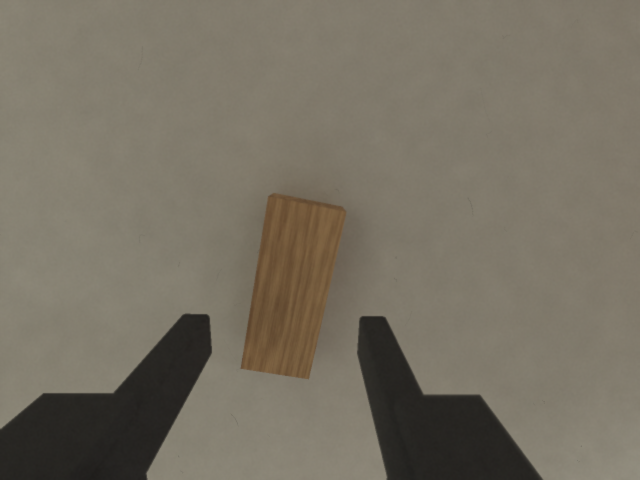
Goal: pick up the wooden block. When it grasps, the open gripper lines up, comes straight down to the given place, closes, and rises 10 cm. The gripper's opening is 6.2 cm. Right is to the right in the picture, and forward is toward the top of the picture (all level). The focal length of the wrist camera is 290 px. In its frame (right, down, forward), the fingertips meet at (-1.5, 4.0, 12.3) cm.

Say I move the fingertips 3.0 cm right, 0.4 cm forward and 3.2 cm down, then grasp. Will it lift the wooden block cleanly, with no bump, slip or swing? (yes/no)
no

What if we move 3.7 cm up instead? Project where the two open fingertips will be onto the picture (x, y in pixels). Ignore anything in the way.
(170, 401) and (376, 401)

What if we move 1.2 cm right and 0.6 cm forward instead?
(239, 320) and (386, 322)

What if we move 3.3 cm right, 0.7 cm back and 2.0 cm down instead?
(292, 323) and (415, 324)

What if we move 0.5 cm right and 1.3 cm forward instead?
(220, 306) and (369, 308)

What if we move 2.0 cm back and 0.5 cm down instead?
(219, 367) and (354, 368)

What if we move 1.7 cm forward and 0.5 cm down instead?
(212, 290) and (357, 292)
